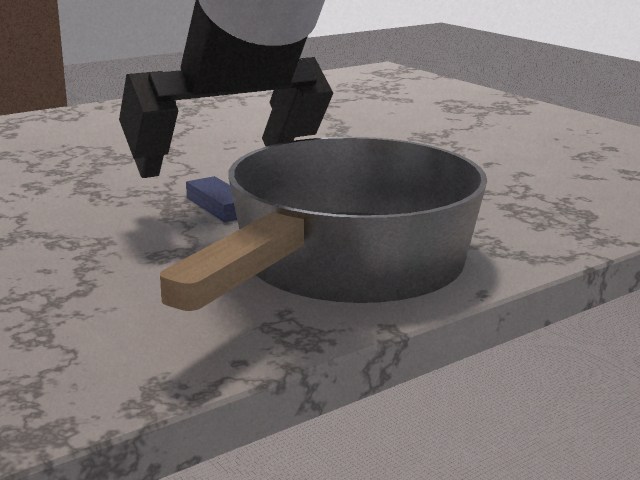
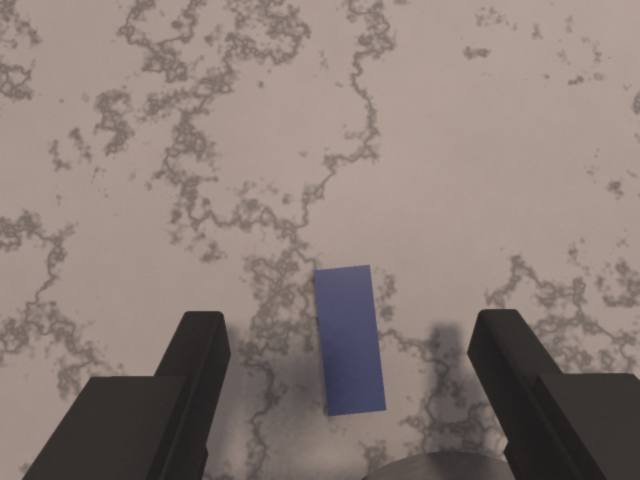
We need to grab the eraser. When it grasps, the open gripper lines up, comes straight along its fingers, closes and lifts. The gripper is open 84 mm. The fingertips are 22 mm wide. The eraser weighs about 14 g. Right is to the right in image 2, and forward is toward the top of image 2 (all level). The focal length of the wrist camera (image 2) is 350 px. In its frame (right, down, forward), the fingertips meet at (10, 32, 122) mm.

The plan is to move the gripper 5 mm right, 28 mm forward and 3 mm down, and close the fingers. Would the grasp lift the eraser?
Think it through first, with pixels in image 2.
Open fingertips: (245, 250) and (476, 249)
Their height above the table: 33 mm
Way in: clear.
Between the pads: nothing. They close 24 mm to the side of it.
Answer: No.
